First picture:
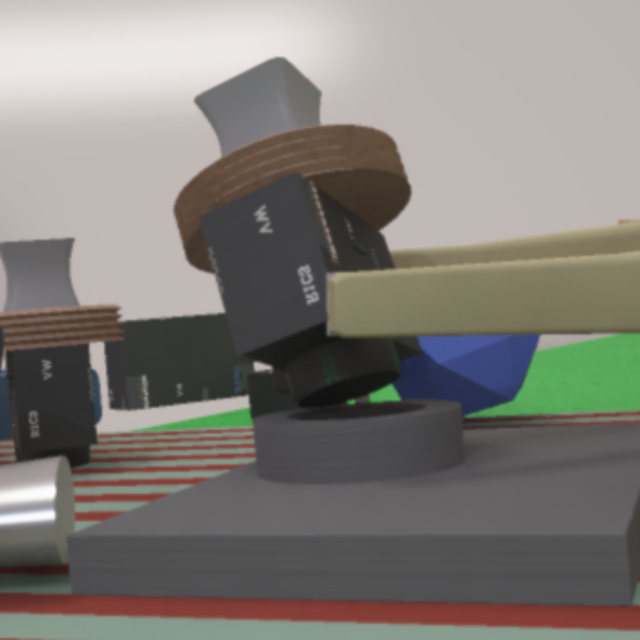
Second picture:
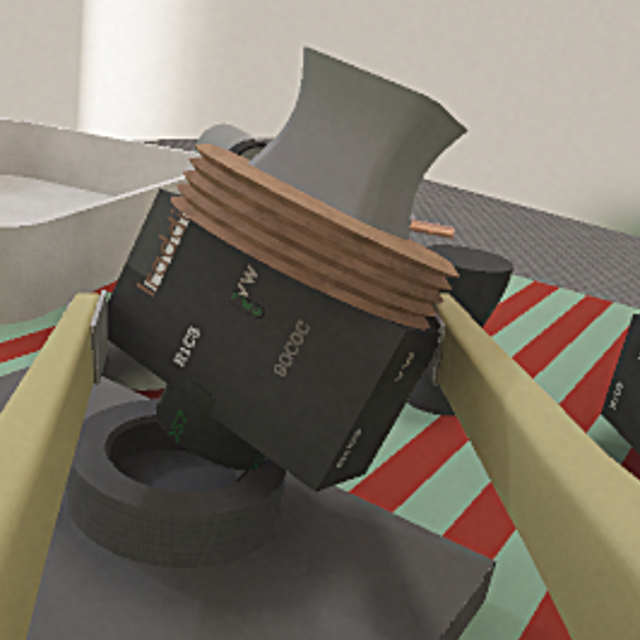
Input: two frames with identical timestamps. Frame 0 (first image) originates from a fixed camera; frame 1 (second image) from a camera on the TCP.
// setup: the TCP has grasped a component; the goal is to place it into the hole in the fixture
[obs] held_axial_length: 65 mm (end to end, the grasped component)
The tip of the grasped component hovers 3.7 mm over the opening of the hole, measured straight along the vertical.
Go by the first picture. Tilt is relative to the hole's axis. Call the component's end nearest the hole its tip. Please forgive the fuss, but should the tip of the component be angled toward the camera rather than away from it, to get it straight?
No
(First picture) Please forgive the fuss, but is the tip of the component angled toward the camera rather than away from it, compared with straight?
Yes
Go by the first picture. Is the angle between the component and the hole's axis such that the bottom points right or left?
Right
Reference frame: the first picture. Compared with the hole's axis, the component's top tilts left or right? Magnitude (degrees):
Left, 12°
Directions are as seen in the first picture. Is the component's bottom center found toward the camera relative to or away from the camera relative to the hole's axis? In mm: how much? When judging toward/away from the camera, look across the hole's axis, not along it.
Away, 4.9 mm
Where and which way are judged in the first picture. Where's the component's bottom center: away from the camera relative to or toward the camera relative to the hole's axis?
Away
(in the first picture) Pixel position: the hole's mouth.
(355, 411)
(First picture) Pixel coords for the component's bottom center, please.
(349, 390)
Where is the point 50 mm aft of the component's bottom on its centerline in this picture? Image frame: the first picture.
(279, 161)
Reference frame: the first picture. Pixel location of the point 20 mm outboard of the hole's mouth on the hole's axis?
(347, 305)
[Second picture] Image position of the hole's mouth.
(179, 449)
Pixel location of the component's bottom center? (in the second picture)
(209, 436)
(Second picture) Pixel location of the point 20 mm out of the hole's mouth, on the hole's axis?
(190, 347)
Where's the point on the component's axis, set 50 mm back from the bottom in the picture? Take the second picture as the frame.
(342, 177)
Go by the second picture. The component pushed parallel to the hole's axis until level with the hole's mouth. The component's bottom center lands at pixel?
(206, 454)
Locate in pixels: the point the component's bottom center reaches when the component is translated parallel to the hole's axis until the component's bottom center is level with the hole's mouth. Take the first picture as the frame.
(350, 409)
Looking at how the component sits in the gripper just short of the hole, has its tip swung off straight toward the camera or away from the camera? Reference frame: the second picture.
Its tip has swung 7° toward the camera.
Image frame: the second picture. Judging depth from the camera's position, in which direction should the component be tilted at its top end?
Toward the camera's position
